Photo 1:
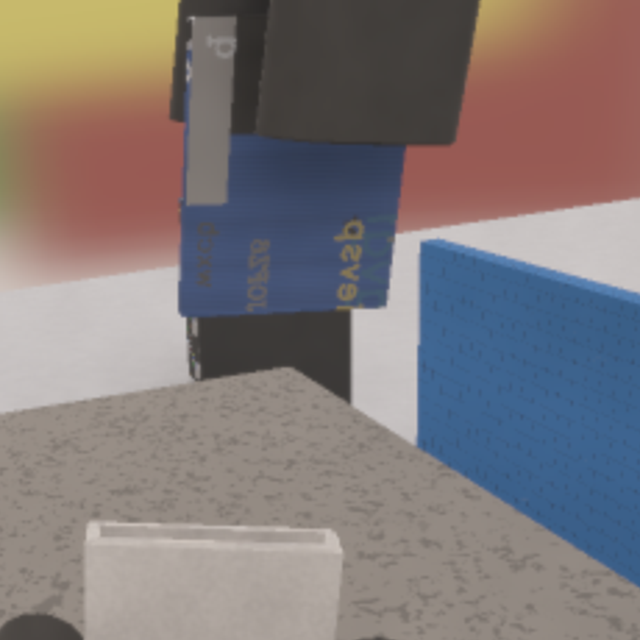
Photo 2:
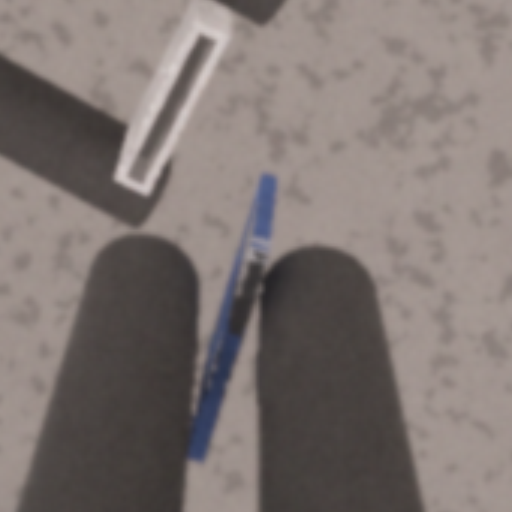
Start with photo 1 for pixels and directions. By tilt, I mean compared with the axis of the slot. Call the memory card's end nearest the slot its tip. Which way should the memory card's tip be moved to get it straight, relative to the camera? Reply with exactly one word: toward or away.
toward
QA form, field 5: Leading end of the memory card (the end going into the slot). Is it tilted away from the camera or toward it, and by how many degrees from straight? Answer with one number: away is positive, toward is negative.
5°
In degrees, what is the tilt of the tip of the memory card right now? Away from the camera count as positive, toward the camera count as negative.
+5°
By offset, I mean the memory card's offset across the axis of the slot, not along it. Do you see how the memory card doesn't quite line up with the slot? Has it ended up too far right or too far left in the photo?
It's ended up too far right.
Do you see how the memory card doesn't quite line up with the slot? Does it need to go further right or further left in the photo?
It needs to go further left.
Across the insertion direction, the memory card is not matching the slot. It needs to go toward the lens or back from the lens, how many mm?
Toward the lens, 16.4 mm.
